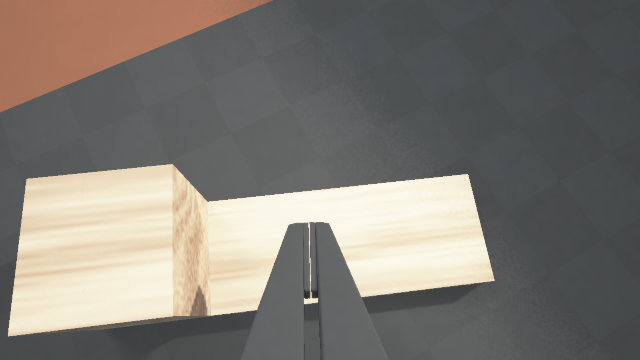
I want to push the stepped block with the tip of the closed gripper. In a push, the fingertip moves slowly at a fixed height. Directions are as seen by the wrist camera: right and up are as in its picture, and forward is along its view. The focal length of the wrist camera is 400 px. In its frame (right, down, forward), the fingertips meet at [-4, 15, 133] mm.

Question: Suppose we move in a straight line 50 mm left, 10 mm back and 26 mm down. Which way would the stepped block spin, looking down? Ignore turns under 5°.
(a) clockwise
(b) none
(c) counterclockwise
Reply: a

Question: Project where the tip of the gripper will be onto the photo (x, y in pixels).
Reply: [146, 314]

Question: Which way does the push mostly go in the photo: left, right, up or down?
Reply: left

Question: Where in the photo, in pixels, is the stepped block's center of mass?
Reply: [211, 251]

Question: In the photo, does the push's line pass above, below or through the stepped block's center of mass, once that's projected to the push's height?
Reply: Below it

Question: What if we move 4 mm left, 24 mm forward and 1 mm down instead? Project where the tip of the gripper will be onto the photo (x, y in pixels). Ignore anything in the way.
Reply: [301, 220]

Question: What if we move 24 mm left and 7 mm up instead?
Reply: [238, 205]

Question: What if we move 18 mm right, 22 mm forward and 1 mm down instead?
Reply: [356, 221]
